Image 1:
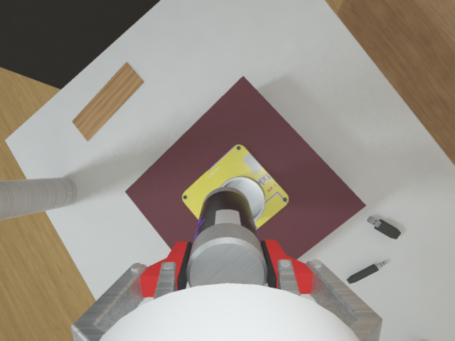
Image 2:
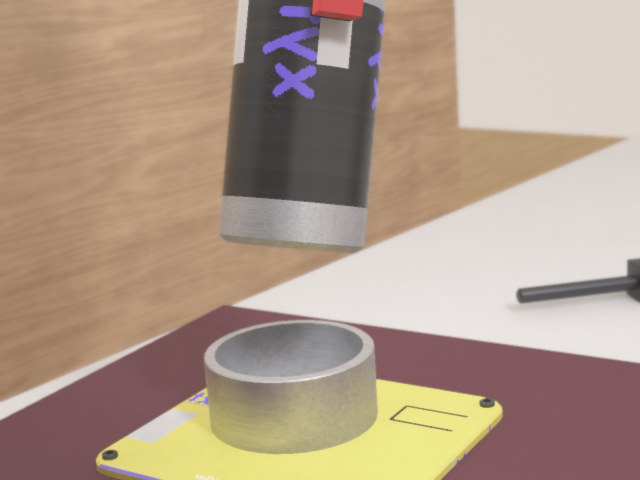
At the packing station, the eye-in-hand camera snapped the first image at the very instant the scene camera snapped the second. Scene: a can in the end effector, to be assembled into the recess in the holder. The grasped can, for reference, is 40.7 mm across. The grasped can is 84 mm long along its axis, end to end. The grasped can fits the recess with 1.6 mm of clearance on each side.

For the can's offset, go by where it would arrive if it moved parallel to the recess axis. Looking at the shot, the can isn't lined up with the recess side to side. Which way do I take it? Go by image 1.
Right
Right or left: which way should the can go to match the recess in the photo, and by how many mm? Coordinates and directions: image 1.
Right, 8 mm
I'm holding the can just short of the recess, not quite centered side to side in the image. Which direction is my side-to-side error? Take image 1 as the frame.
Leftward.
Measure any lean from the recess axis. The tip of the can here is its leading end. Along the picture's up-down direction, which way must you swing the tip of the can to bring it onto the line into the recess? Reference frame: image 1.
Downward
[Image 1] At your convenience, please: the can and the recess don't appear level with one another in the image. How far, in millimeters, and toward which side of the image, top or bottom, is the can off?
Toward the bottom, 1 mm
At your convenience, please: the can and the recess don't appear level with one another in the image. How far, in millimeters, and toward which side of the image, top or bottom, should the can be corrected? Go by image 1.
Toward the top, 1 mm
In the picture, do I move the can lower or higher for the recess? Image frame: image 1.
Move it higher in the picture.
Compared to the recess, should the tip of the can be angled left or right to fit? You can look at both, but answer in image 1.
Right.
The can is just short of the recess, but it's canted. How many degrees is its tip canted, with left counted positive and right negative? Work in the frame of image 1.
+11°
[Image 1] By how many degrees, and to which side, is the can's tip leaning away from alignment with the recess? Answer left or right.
11 degrees, left
